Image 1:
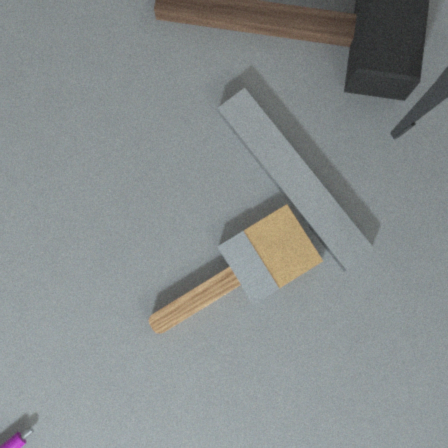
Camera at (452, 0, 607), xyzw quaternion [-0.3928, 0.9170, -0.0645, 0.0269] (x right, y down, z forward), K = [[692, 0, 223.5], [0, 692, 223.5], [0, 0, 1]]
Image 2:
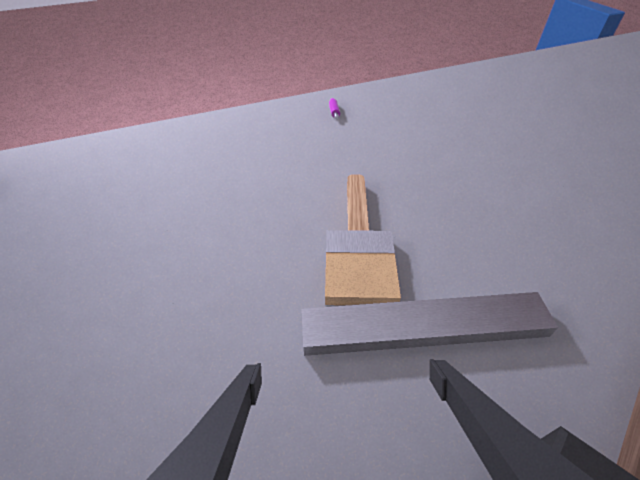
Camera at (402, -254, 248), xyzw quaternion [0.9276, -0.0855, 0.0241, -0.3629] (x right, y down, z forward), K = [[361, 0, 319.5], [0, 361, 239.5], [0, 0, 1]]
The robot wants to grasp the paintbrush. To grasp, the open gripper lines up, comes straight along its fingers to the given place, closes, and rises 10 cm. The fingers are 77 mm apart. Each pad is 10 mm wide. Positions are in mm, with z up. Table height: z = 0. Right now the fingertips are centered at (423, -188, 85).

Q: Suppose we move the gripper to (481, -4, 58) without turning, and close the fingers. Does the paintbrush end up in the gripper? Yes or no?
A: No

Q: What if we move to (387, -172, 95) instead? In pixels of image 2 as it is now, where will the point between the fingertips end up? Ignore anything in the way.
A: (262, 341)

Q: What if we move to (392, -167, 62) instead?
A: (279, 361)

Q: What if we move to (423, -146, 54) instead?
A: (327, 324)

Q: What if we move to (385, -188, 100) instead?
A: (258, 372)

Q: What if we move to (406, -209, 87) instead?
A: (316, 424)

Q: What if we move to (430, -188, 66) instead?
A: (357, 383)

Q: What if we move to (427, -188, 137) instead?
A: (362, 309)
